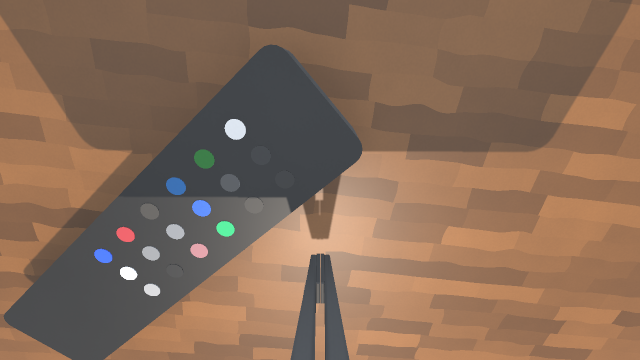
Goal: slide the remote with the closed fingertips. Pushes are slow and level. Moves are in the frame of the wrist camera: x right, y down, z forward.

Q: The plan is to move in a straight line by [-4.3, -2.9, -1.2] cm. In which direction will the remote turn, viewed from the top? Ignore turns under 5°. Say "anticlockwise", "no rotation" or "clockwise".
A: anticlockwise

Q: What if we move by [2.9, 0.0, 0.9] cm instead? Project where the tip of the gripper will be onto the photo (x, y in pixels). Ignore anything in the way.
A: [381, 257]
